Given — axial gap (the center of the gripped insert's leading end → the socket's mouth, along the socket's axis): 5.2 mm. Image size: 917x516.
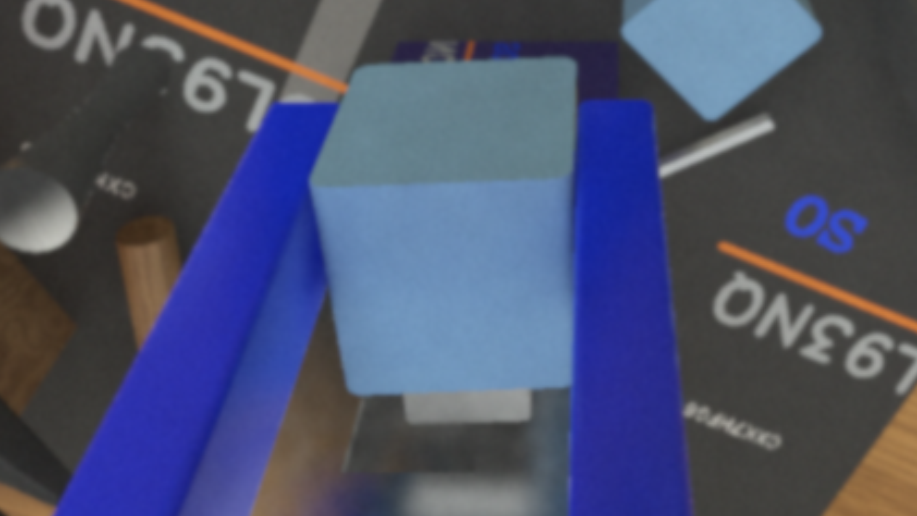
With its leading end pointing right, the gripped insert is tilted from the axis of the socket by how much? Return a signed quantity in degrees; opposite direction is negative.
2
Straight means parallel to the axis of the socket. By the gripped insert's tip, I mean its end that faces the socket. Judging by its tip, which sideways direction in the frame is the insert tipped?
Right
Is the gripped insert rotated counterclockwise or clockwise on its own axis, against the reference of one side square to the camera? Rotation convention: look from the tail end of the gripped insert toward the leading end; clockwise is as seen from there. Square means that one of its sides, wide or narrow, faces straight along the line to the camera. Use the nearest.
clockwise
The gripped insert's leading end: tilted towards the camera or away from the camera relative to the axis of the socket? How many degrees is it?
0°
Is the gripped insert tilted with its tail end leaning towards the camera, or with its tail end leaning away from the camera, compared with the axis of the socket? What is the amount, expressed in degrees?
0°
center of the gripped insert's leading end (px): (477, 361)
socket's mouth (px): (422, 400)
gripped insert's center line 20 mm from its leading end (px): (466, 242)
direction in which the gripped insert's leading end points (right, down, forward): [0.04, 0.92, 0.38]
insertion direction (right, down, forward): [0.00, 0.92, 0.38]
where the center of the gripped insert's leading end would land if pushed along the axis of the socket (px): (479, 390)
